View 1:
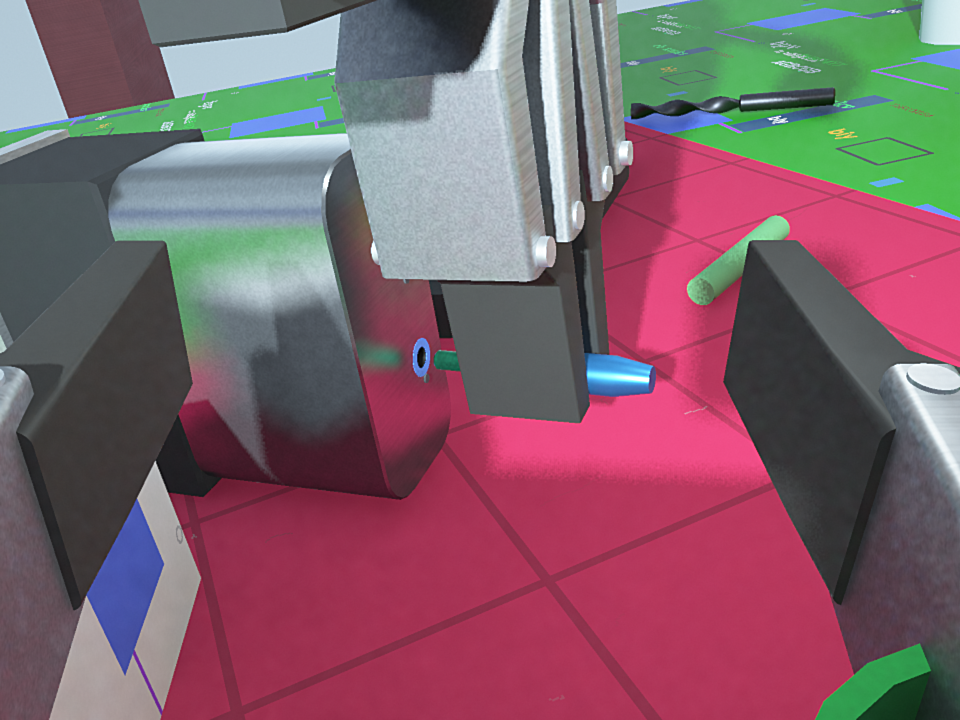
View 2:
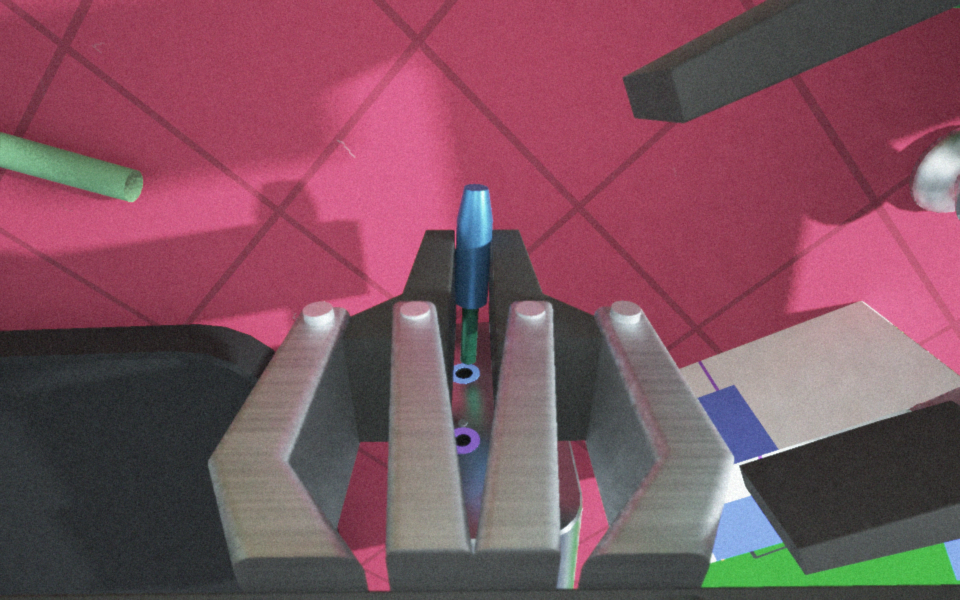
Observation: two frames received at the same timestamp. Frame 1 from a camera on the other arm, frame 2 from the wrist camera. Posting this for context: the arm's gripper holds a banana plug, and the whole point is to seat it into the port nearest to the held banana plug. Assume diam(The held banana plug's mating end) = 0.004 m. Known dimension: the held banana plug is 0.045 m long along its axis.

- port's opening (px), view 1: [421, 357]
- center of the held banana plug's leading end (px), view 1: [436, 359]
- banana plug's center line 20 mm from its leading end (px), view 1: [525, 367]
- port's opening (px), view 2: [463, 373]
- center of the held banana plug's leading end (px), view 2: [467, 361]
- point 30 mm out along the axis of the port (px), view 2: [458, 269]
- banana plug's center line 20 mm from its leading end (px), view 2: [471, 292]
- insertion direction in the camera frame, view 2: [0.03, 0.86, 0.51]
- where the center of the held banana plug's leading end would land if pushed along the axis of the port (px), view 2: [468, 374]
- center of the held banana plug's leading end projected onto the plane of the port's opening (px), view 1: [418, 358]

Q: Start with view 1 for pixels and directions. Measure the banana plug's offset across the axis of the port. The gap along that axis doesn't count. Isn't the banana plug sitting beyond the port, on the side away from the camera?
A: No

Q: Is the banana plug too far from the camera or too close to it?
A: Too close to the camera, by 1 mm.

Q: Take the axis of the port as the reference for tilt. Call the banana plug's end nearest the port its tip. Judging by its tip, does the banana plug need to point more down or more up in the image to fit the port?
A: down

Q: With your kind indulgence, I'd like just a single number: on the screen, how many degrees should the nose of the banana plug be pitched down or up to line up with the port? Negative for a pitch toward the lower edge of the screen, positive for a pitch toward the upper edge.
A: -2°

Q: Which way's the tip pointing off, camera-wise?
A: Away from the camera.

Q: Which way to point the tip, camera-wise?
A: Toward the camera.
